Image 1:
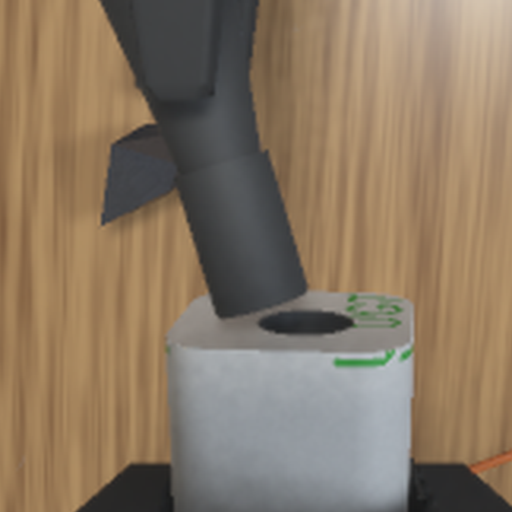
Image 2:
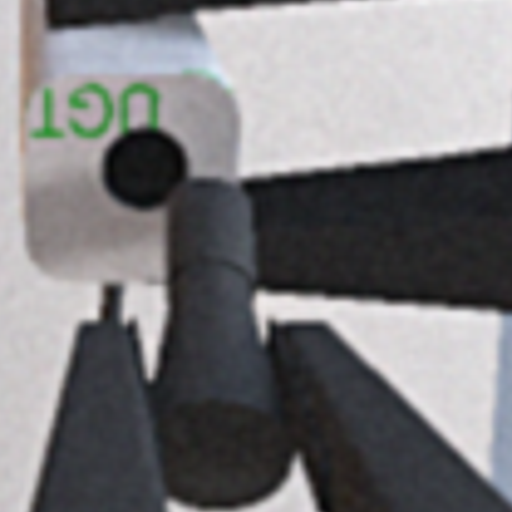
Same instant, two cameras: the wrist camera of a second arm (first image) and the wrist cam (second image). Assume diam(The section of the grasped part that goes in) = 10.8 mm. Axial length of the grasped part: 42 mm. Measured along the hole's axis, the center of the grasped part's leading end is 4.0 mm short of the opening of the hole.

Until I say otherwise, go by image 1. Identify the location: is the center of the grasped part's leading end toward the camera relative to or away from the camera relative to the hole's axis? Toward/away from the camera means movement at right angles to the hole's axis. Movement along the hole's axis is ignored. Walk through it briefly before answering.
Image 1: tip at (263, 304), hole at (305, 322)
Image 2: tip at (207, 209), hole at (144, 169)
Let g be the gap along the axis, d the offset away from image 1's camera, and s the offset to the right in image 1
s ≈ -4.9 mm
In image 1 it looks 2.0 mm out along the axis: 0.96 g + 0.26 d = 2.0
In image 2 it looks 6.4 mm across the axis (right is positive): -0.99 d + 0.12 s = 6.4
Solving: g = 4.0 mm, d = -7.1 mm
=> toward

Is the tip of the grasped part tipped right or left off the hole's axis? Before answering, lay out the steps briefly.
Tip at (263, 304)
20 mm back along its center line: (211, 132)
If it were straight, that would be at (260, 125)
The difference has a component of 50.2 px left
At about 9.22 px/mm, that's 50.2 / 9.22 = 5.4 mm
Its rear end leans asin(5.4 / 20) = 16° that way, so its tip points right
=> right

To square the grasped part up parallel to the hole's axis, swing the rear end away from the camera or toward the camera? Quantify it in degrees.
toward, 7°

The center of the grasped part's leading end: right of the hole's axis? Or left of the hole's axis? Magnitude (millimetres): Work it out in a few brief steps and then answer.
Tip at (263, 304), hole at (305, 322)
Gap along the axis ≈ 4.0 mm
Pushed straight in, it lands at (263, 339)
Its miss has a component of 42.3 px left
Scale that way ≈ 8.65 px/mm
Offset = 42.3 / 8.65 = 4.9 mm
=> left, 4.9 mm

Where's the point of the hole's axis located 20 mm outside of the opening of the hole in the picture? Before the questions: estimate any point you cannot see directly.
(304, 153)

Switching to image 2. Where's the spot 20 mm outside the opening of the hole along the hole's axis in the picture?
(159, 226)

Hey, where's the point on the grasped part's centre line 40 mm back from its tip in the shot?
(214, 440)

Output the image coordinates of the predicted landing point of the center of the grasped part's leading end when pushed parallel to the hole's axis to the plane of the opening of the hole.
(203, 198)

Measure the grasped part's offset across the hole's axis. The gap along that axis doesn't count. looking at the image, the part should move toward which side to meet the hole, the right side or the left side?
the left side
